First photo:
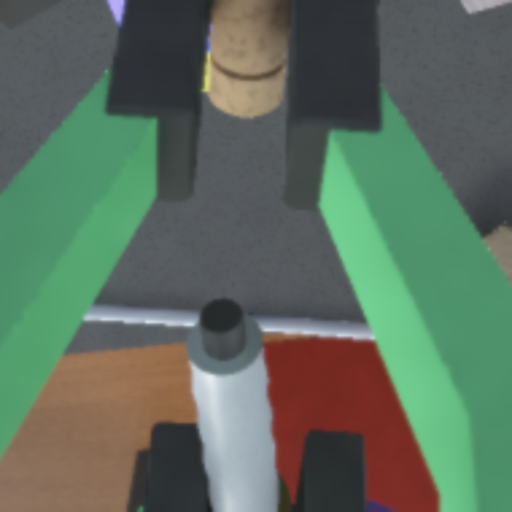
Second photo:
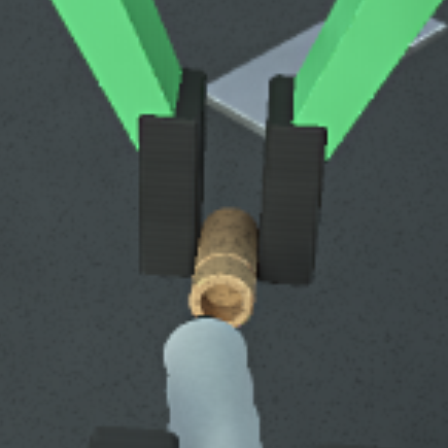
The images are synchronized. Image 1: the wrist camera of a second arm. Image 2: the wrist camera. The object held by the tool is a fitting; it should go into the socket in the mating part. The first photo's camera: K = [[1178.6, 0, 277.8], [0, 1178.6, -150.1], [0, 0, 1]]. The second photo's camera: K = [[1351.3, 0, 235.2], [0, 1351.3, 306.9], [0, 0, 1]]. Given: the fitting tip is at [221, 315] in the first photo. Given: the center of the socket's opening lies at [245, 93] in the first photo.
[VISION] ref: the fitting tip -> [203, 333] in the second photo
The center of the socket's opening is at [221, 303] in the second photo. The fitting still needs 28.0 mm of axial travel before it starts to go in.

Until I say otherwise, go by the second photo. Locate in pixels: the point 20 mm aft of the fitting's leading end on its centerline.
[213, 423]
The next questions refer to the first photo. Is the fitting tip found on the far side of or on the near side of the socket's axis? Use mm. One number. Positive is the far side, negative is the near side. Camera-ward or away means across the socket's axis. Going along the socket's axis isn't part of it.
-11.4
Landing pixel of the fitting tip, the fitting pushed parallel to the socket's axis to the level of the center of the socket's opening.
[231, 157]
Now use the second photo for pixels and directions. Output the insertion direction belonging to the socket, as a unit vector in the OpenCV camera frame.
[0.05, -0.49, 0.87]
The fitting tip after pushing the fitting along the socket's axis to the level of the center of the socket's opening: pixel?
[217, 234]
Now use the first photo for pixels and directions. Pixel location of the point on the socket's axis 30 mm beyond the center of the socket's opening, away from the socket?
[234, 257]
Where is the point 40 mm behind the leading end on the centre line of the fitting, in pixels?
[245, 502]
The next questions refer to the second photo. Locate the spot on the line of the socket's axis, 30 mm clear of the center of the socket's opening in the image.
[207, 418]
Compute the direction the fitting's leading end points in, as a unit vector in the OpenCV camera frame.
[-0.08, -0.49, 0.87]
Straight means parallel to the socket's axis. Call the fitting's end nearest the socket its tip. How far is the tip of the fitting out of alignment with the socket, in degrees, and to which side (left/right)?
8 degrees, left
